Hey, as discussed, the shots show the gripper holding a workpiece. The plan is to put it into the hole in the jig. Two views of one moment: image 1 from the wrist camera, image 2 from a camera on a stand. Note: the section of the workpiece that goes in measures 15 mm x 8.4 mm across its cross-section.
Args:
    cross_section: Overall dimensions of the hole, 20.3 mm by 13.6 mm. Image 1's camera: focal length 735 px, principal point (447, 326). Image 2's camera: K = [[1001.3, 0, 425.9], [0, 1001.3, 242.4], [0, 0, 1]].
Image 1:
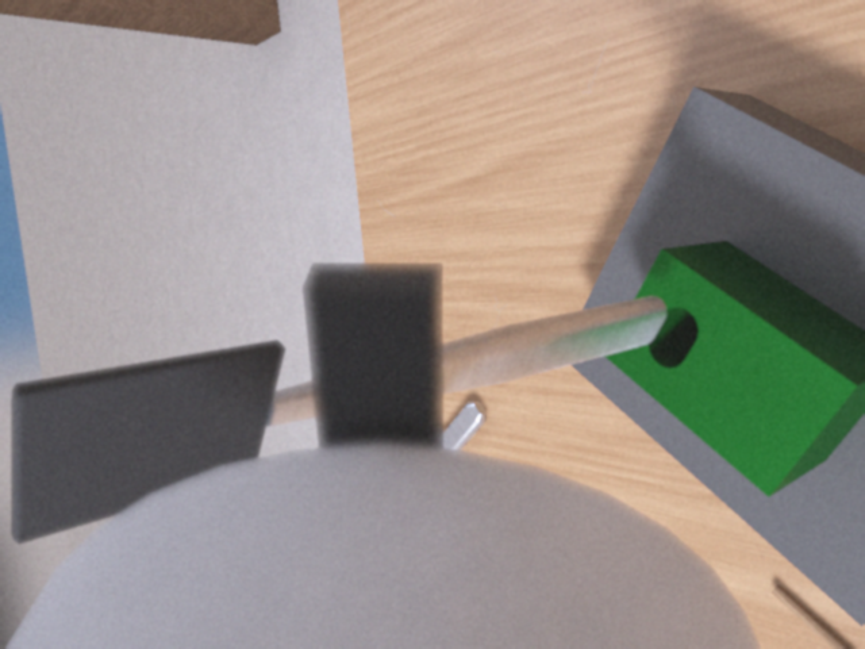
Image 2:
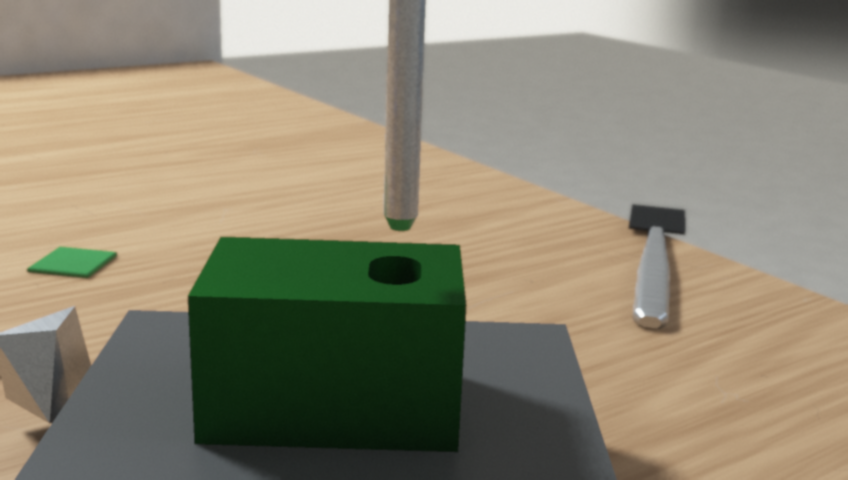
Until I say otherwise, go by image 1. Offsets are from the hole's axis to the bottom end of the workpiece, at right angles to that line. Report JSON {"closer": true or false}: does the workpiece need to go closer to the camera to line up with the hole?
{"closer": false}
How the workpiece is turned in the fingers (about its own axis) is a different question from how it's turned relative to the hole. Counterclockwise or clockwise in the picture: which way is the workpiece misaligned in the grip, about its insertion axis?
clockwise
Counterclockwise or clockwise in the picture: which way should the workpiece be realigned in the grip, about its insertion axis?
counterclockwise
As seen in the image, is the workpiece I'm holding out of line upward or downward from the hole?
upward
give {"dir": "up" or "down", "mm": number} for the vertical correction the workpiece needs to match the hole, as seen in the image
{"dir": "down", "mm": 6.8}
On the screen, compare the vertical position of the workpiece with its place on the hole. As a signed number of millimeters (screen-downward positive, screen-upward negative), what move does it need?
+6.8 mm
